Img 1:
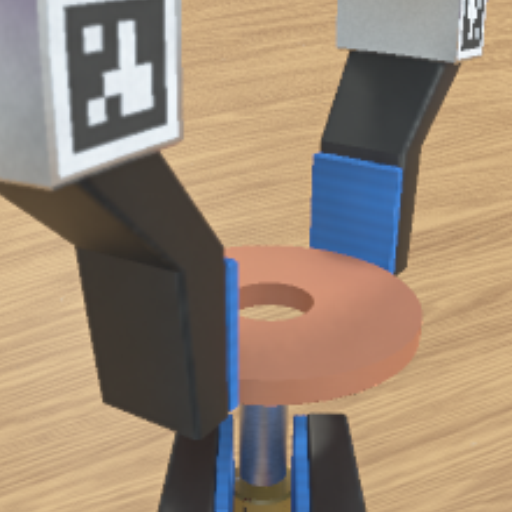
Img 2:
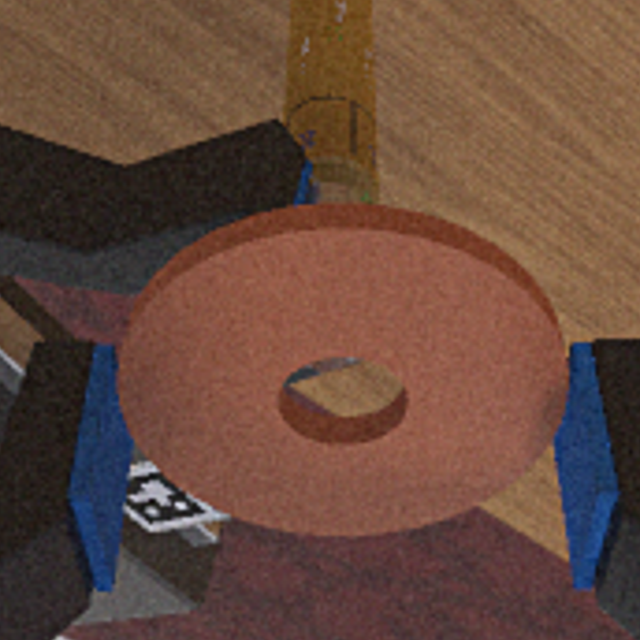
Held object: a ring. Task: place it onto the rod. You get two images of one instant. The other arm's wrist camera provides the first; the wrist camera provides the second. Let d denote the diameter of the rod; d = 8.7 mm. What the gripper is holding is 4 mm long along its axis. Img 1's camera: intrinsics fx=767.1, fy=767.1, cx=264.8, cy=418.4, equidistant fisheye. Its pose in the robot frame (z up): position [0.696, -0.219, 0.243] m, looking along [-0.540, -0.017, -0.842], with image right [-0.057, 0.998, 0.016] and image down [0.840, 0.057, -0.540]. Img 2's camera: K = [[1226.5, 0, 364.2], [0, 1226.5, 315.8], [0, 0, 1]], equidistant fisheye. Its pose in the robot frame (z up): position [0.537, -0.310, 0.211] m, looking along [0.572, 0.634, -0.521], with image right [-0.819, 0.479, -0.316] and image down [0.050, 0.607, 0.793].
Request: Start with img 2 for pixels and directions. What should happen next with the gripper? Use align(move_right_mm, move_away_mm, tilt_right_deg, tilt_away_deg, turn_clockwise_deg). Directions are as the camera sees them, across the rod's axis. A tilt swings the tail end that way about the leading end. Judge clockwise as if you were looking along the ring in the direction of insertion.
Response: align(-1.8, 0.1, 0, 0, 0)
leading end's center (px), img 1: (269, 324)
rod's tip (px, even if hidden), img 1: (264, 343)
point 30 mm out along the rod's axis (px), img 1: (266, 165)
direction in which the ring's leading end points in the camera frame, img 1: [-0.01, 0.83, 0.56]
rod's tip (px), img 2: (326, 357)
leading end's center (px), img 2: (342, 374)
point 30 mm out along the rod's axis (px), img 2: (325, 581)
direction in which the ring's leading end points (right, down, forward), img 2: [-0.01, -0.69, 0.72]
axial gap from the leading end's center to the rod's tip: 0.003 m
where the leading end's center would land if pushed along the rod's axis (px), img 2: (342, 356)
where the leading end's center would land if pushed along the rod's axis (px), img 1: (269, 339)

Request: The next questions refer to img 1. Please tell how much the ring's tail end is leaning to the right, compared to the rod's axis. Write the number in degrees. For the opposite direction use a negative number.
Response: 0

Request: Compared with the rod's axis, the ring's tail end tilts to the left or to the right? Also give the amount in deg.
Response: 0°
